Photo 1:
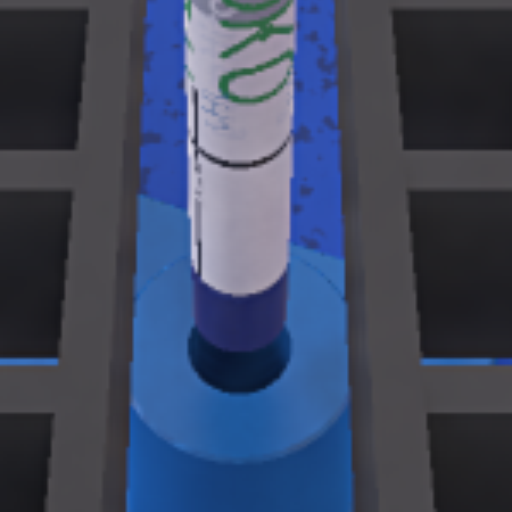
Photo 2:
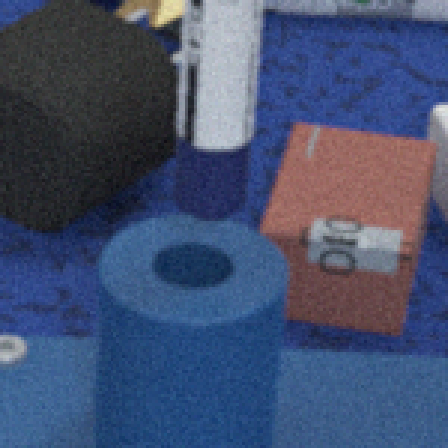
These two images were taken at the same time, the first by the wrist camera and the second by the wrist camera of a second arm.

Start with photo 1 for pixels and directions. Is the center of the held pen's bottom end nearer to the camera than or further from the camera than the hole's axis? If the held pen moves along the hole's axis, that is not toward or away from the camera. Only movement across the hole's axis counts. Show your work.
Photo 1: bottom at (240, 315), hole at (239, 346)
Photo 2: bottom at (210, 205), hole at (193, 265)
Let g be the gap along the axis, d the offset away from photo 1's camera, and s the offset to the right in photo 1
s ≈ 0.0 mm
In photo 1 it looks 2.7 mm out along the axis: 0.52 g + 0.85 d = 2.7
In photo 2 it looks 7.0 mm out along the axis: 0.83 g - 0.2 d + 0.52 s = 7.0
Solving: g = 8.0 mm, d = -1.7 mm
So: Nearer
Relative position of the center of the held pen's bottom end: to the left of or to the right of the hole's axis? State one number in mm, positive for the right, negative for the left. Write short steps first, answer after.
Bottom at (240, 315), hole at (239, 346)
Gap along the axis ≈ 7.9 mm
Pushed straight in, it lands at (240, 362)
Its miss has a component of 0.4 px to the right
Scale that way ≈ 10.59 px/mm
Offset = 0.4 / 10.59 = 0.0 mm
So: 0.0
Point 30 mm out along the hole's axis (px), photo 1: (239, 153)
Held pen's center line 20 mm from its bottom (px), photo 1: (240, 184)
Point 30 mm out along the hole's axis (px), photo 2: (207, 35)
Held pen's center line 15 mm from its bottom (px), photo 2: (217, 91)
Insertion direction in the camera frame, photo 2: [-0.02, 0.71, 0.70]
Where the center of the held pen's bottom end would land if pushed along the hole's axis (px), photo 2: (206, 263)
